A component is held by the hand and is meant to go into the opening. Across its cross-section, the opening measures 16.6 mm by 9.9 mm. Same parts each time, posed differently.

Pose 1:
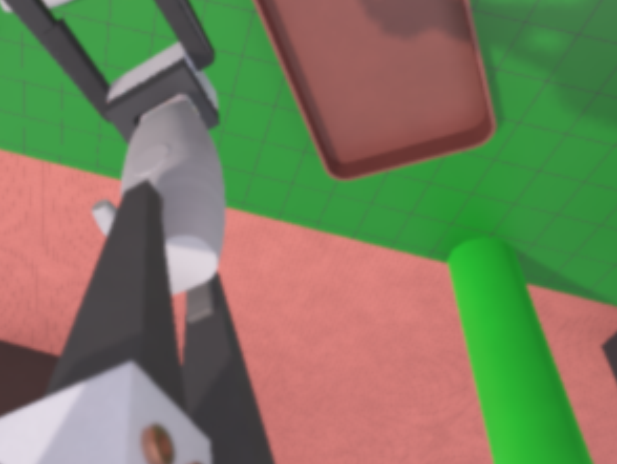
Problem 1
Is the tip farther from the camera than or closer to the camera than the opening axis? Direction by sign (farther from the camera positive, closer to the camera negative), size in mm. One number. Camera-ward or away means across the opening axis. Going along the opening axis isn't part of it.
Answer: -2

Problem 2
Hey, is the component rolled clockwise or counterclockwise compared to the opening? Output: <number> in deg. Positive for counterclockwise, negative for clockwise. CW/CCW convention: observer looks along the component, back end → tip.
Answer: 0

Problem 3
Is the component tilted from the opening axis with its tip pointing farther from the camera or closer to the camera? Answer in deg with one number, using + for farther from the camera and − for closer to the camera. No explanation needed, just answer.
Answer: -2

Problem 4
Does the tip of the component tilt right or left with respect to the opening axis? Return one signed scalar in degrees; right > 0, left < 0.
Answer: -2
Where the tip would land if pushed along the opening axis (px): (169, 111)

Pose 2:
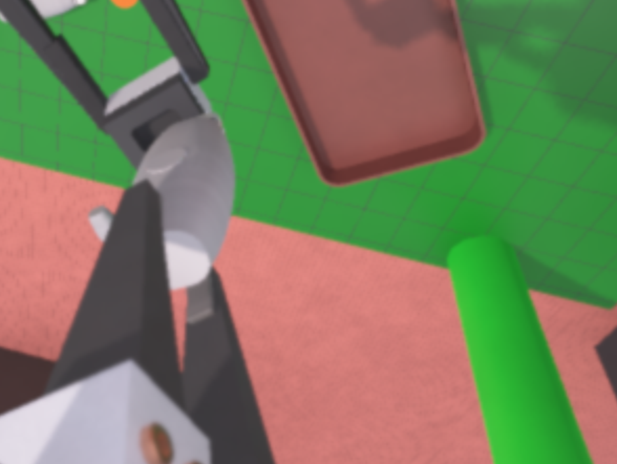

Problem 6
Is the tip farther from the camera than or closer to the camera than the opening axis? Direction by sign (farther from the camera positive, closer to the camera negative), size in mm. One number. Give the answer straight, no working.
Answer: -3

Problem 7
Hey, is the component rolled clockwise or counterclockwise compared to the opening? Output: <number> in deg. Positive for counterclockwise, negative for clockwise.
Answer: -9

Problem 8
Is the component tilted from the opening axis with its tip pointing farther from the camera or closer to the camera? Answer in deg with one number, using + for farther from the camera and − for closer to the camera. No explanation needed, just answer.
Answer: 3

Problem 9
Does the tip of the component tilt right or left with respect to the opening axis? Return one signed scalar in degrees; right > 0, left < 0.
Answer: 8
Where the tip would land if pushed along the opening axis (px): (196, 121)

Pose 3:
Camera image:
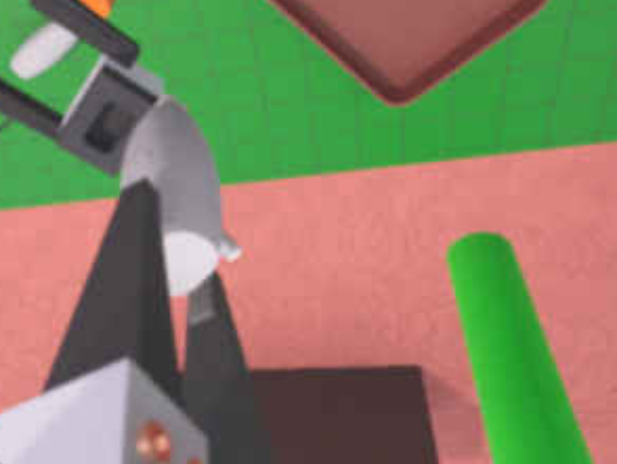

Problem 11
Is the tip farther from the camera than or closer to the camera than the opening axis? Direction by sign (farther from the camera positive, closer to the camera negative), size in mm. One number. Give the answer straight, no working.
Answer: -5

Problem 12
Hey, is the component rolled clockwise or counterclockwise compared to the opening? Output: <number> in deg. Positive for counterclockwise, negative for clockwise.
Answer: -4

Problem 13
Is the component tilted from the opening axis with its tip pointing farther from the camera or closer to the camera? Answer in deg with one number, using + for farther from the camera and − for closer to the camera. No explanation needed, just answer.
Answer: -1

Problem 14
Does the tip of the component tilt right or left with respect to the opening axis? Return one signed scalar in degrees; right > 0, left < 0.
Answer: -3
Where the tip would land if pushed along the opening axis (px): (161, 118)

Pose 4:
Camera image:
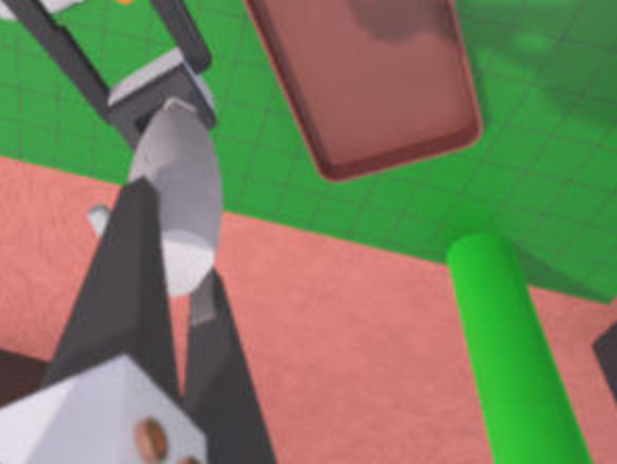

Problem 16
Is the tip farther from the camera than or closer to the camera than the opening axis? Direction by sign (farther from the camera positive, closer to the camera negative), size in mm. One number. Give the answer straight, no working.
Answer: -3

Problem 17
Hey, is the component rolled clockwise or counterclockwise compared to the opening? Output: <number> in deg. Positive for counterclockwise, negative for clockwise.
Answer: 30

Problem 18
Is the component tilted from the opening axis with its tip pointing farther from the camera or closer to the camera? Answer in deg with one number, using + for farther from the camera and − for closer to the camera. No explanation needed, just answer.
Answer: 0

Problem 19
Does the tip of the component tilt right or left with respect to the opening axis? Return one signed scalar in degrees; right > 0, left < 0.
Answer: 0
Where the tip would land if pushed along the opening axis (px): (171, 110)

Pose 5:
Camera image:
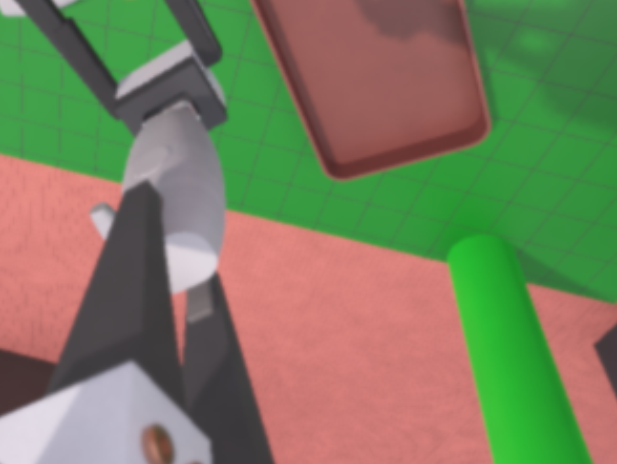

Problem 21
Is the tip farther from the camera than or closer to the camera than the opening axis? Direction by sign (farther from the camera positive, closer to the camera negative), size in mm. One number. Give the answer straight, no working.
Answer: 0

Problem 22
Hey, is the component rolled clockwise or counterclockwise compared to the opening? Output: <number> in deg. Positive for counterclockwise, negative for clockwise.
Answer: 0

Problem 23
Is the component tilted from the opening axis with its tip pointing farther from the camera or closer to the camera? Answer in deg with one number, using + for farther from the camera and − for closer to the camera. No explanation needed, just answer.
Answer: 0

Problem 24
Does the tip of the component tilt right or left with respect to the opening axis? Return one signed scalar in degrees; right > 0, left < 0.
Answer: 0
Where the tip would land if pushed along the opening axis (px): (171, 115)

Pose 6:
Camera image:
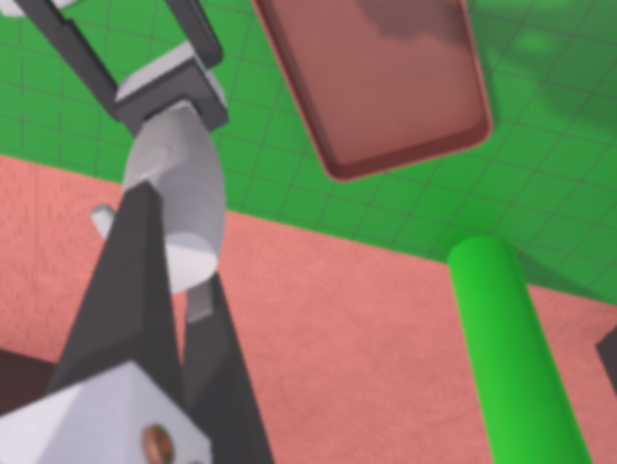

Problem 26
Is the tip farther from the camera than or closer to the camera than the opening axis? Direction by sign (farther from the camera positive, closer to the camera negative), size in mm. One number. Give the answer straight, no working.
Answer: 0

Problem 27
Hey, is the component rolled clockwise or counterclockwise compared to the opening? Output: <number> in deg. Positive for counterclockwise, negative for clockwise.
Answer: 0

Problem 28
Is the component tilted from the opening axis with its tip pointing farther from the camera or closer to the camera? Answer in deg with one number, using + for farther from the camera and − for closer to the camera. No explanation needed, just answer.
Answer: 0

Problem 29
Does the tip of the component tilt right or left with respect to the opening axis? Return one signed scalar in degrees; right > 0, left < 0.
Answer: 0
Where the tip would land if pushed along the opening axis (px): (172, 117)

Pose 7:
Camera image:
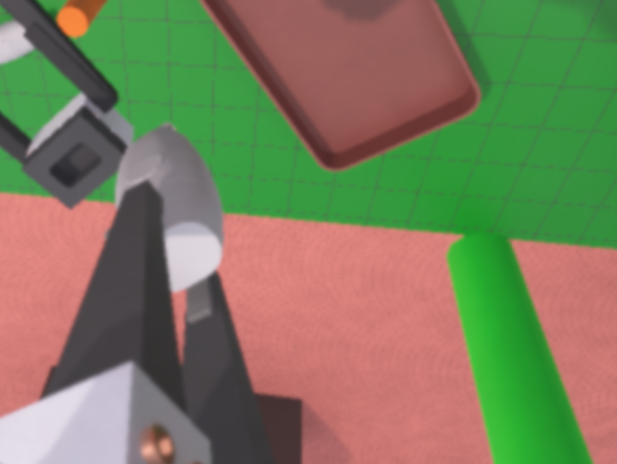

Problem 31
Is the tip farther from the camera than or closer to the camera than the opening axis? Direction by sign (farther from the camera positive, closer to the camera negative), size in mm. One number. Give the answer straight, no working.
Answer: -13

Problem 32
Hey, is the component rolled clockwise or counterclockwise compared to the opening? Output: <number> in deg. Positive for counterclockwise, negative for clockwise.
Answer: -10

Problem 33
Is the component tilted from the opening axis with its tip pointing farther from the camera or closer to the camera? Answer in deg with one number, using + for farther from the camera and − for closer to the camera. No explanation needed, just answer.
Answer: 9

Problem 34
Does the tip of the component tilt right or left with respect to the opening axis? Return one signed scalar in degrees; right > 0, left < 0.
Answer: -4
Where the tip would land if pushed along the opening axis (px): (155, 141)

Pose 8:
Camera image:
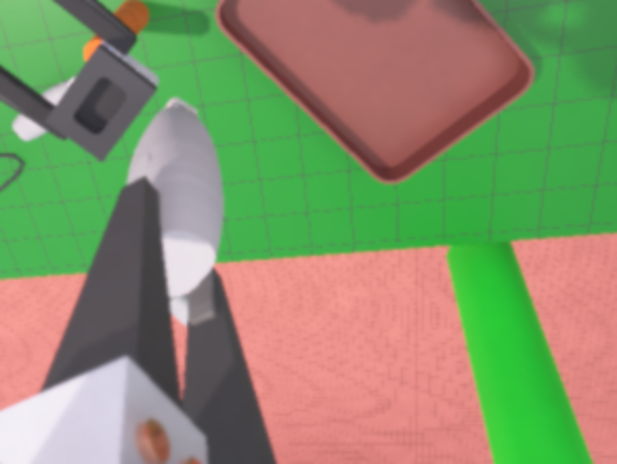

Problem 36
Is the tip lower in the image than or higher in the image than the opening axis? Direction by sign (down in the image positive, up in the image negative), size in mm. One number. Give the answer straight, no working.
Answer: 5

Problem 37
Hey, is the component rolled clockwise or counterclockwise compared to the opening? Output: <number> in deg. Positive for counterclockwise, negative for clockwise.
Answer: 4

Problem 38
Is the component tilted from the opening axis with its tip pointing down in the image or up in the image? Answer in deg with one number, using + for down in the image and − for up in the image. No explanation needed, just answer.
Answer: -12

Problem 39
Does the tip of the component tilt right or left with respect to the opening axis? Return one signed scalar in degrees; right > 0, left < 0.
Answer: -1
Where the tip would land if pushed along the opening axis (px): (171, 121)
